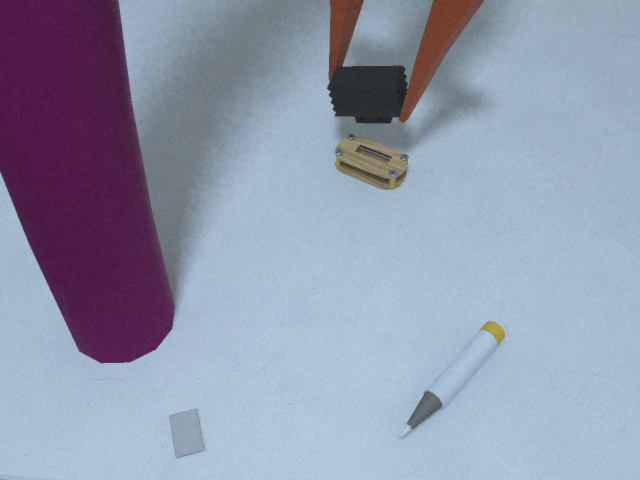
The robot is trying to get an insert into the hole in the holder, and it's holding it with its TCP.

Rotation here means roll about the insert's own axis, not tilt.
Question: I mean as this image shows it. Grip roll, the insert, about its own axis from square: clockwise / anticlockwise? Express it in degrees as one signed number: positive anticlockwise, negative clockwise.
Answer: 20.5
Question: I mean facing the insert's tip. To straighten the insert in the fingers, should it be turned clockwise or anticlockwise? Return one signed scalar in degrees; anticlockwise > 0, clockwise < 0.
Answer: 20.5
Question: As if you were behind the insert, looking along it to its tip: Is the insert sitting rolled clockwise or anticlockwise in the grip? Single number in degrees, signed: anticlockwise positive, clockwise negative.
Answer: 20.5
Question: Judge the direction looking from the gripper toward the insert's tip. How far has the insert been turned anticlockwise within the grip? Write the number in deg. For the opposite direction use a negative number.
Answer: 20.5
